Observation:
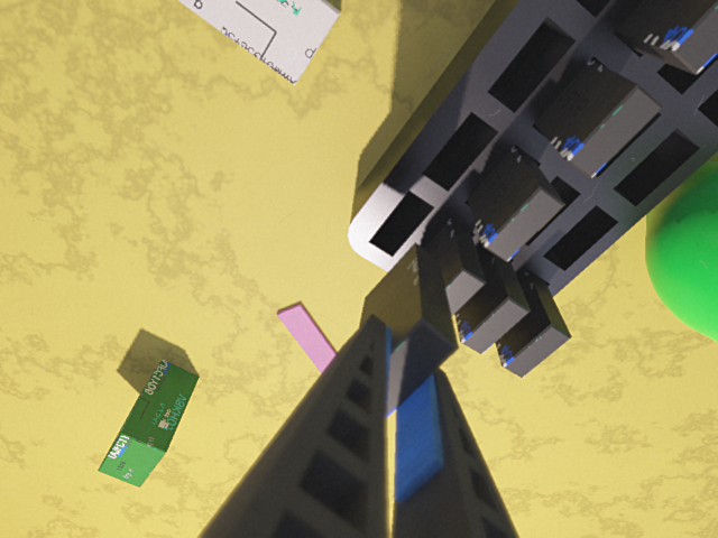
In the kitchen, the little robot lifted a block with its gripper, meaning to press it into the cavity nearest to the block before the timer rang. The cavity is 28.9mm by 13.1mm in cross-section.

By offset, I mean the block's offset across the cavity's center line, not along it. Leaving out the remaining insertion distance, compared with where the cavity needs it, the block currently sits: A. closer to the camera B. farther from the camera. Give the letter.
B
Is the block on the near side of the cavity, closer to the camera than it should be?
No
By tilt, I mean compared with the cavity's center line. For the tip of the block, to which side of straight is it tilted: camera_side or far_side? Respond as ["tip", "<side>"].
["tip", "far_side"]
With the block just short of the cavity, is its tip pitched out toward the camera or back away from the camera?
Back away from the camera
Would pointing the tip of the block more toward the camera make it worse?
No
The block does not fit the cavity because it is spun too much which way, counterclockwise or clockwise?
clockwise
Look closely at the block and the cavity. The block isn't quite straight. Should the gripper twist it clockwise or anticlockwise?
anticlockwise
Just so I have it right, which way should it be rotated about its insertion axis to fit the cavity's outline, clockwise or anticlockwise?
Anticlockwise
